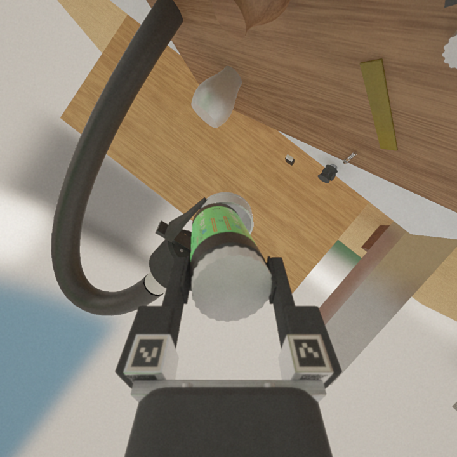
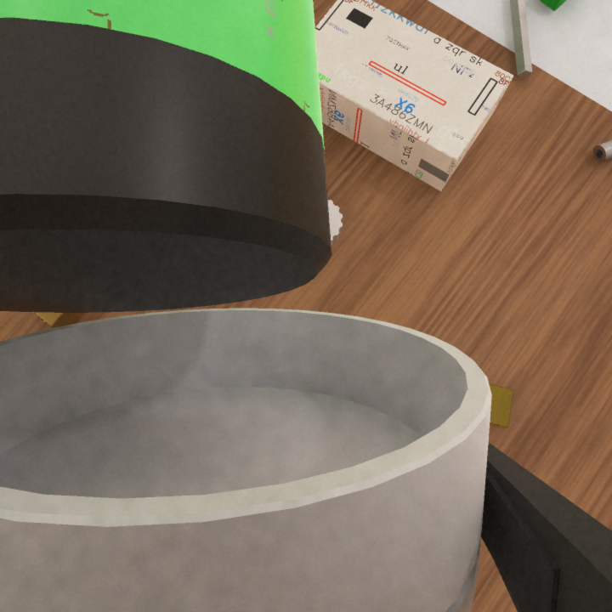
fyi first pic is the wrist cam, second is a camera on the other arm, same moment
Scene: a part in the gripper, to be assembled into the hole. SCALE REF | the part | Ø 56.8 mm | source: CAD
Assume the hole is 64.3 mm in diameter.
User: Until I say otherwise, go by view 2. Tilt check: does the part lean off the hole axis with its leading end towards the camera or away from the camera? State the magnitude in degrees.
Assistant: Towards, 18°

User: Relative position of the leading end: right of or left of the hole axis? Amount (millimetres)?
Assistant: Left, 12.2 mm
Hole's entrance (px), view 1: (225,226)
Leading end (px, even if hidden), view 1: (216,226)
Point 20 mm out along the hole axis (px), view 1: (225,236)
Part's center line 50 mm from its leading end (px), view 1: (221,245)
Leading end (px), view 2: (108,287)
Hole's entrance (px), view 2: (211,358)
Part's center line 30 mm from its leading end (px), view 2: (102,64)
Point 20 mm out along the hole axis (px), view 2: (205,203)
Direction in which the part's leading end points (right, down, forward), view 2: [0.07, 0.99, -0.11]
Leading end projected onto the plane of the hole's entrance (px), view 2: (113,361)
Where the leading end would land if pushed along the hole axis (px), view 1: (217,221)

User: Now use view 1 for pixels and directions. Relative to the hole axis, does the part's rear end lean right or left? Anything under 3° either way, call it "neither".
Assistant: Right

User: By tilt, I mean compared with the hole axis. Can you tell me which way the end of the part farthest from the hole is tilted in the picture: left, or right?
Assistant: Right
